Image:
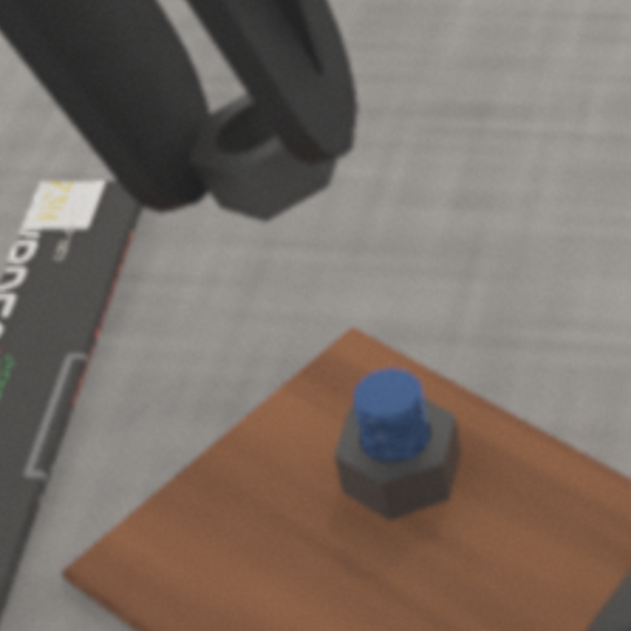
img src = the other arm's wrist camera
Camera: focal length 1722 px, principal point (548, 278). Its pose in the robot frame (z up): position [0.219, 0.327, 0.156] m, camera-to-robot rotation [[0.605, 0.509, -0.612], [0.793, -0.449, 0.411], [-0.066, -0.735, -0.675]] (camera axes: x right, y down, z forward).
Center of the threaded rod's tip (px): (387, 391)
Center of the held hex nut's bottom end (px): (284, 174)
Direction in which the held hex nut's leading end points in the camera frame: [0.36, 0.68, 0.63]
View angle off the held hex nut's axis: 58°

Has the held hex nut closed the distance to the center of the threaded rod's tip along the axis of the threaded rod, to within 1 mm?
No
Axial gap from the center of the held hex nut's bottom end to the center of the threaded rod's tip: 29.5 mm
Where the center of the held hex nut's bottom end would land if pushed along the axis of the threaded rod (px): (328, 375)

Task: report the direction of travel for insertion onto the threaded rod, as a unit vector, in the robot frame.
[0.00, 0.00, -1.00]

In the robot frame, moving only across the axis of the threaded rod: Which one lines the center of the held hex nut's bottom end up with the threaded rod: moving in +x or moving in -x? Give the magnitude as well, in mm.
+x, 6.6 mm

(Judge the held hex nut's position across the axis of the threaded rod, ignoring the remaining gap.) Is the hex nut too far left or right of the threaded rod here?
left

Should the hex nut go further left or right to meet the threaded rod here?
right

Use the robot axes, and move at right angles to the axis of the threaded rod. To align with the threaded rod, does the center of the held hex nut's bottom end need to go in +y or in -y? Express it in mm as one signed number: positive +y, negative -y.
+3.8

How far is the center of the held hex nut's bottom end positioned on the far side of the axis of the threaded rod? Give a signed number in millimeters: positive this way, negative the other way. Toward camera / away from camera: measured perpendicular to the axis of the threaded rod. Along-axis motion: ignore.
+4.4

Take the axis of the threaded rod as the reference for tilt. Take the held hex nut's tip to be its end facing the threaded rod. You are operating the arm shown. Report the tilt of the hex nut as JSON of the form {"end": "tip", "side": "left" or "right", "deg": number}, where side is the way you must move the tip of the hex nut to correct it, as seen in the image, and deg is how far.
{"end": "tip", "side": "left", "deg": 17}
